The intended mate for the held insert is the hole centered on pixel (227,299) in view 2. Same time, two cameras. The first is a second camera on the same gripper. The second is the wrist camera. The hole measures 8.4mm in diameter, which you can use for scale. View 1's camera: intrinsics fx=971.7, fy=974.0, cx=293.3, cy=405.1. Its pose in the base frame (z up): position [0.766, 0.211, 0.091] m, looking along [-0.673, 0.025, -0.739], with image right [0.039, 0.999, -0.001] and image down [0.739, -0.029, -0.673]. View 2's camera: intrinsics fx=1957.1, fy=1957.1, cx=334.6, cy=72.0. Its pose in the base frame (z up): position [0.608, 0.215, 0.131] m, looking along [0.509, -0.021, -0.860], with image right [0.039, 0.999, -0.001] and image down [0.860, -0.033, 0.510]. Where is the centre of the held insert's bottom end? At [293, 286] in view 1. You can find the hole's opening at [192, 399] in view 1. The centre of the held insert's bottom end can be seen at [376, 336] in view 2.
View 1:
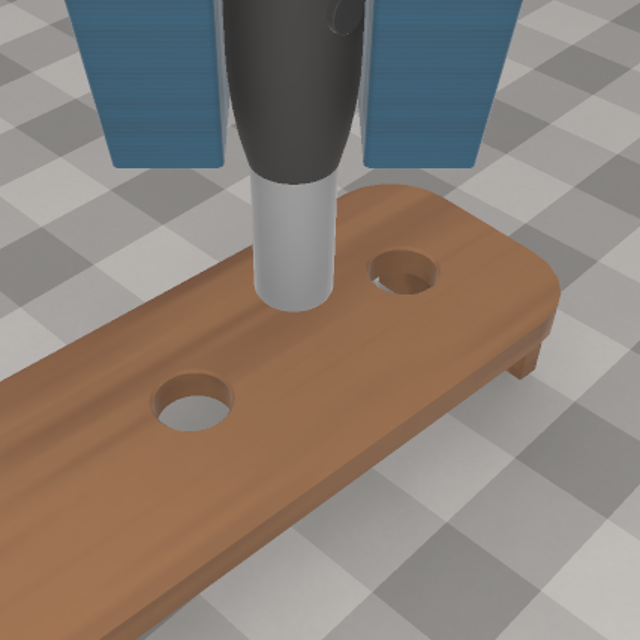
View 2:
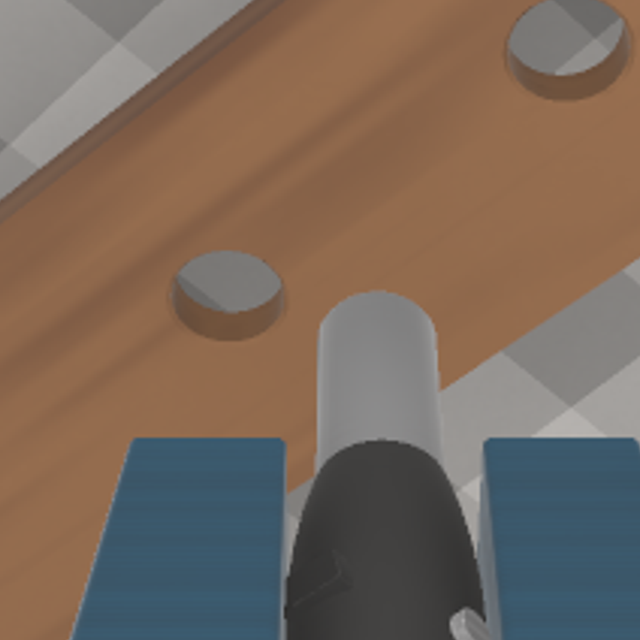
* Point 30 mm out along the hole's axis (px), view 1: [164, 154]
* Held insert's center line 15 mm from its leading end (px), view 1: [293, 158]
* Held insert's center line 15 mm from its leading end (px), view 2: [381, 490]
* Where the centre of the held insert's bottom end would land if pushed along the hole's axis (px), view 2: [374, 241]
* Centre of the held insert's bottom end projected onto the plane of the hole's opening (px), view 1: [294, 363]

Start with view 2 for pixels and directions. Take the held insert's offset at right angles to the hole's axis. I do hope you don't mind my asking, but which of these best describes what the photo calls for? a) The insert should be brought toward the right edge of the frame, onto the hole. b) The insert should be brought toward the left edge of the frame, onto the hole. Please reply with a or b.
b

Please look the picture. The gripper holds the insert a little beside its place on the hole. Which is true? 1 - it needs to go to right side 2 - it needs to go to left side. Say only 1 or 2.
2

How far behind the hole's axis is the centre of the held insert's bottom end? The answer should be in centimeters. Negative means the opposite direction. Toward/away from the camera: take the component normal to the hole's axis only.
-0.57

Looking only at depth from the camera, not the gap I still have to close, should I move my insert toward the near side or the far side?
Toward the far side.
